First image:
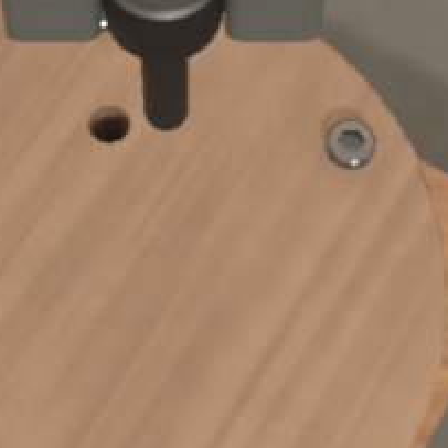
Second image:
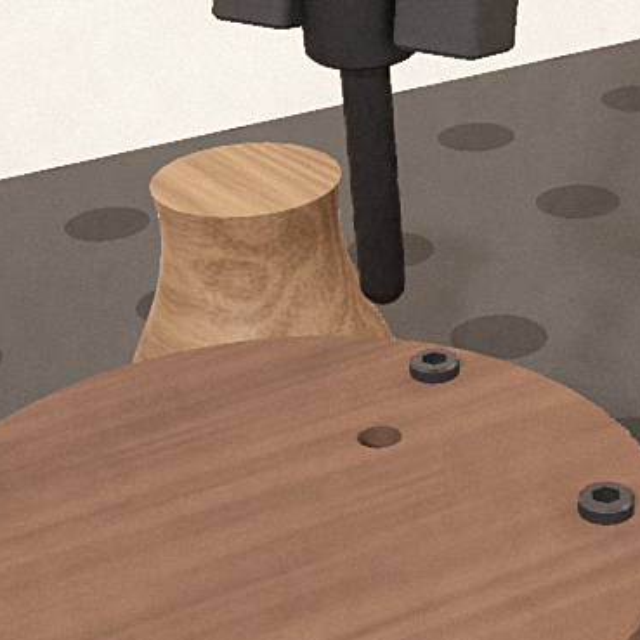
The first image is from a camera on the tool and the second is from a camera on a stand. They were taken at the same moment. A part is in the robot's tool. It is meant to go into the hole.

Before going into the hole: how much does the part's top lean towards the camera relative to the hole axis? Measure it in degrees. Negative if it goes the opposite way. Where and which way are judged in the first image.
+3
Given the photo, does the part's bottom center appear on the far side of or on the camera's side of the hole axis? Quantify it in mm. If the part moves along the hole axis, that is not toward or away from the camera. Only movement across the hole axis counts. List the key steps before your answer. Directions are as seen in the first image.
The first image: bottom at (166, 117), hole at (109, 123)
The second image: bottom at (384, 301), hole at (379, 435)
Let g be the gap along the axis, d the offset away from the first image's camera, and s the offset to the right in the first image
s ≈ 7.1 mm
In the first image it looks -0.1 mm out along the axis: 0.41 g + 0.91 d - 0.04 s = -0.1
In the second image it looks 14.6 mm out along the axis: 0.86 g + 0.46 d - 0.23 s = 14.6
Solving: g = 24.7 mm, d = -10.9 mm
So: Camera's side, 10.9 mm
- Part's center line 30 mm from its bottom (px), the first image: (163, 6)
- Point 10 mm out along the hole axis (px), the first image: (105, 91)
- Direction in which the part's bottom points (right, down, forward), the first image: [0.01, 0.38, 0.92]
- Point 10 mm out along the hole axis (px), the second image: (374, 364)
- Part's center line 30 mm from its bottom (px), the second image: (362, 41)
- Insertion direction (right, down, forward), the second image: [0.04, 0.86, 0.50]
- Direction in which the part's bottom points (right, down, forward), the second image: [0.05, 0.84, 0.55]
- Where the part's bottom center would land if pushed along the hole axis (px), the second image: (396, 491)
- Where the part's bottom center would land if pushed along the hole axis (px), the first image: (170, 195)
